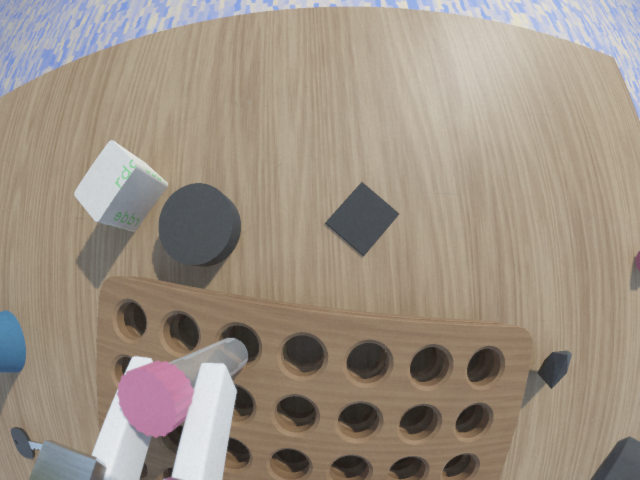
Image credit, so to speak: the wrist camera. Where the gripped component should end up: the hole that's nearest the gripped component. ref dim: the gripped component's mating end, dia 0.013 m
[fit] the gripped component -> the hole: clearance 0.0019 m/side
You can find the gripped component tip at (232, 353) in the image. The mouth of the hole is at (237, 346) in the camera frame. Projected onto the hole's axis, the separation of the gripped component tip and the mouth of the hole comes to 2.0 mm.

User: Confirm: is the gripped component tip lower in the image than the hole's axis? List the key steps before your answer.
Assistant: Tip at (232, 353), hole at (237, 346)
Gap along the axis ≈ 2.0 mm
Pushed straight in, it lands at (234, 352)
Its miss has a component of 6.1 px down in the image
Scale that way ≈ 2.45 px/mm
Offset = 6.1 / 2.45 = 2.5 mm
Final answer: yes

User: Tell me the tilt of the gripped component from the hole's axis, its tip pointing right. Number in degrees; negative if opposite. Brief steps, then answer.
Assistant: Tip at (232, 353)
50 mm back along its center line: (167, 391)
If it were straight, that would be at (176, 397)
The difference has a component of 9.4 px left
At about 3.62 px/mm, that's 9.4 / 3.62 = 2.6 mm
Its rear end leans asin(2.6 / 50) = 3° that way, so its tip points right
Final answer: 3

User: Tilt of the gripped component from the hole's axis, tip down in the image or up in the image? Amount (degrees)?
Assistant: down, 1°
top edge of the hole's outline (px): (237, 325)
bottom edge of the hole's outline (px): (238, 367)
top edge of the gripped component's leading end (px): (232, 339)
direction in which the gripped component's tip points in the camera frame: [0.06, 0.15, 0.99]
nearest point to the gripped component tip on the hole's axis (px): (236, 347)
